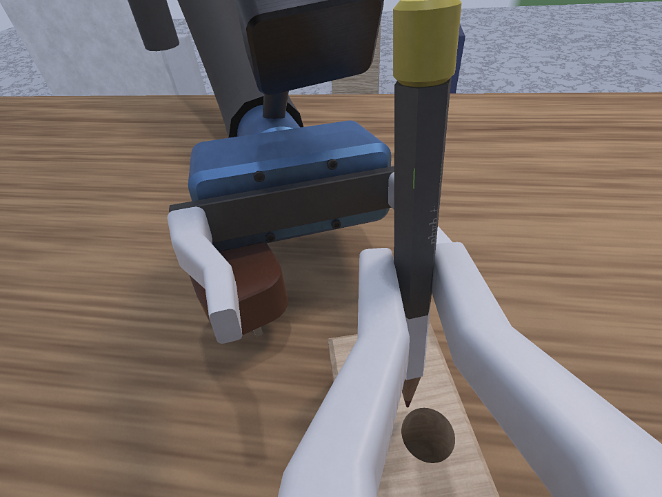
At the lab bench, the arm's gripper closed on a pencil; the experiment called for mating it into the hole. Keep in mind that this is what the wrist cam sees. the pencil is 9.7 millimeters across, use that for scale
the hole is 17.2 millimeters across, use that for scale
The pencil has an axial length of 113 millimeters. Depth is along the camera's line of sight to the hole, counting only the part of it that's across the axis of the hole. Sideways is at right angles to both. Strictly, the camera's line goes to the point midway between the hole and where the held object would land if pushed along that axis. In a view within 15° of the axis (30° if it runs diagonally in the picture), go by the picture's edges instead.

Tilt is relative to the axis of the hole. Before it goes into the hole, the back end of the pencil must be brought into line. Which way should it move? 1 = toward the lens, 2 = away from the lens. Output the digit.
1
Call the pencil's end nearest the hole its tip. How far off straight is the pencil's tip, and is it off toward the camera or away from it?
5°, toward the camera
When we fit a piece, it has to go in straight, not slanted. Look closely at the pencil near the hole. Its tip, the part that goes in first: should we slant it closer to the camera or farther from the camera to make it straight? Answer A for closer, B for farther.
B
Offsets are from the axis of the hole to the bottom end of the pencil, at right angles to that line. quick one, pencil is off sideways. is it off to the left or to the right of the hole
to the left
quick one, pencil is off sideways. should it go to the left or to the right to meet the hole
to the right
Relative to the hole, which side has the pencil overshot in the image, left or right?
Left
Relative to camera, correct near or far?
Near
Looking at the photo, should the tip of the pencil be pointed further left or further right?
It should be pointed further left.
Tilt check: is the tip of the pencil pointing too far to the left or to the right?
right
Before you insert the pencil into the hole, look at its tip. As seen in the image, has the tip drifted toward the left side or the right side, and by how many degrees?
The right side, 5 degrees
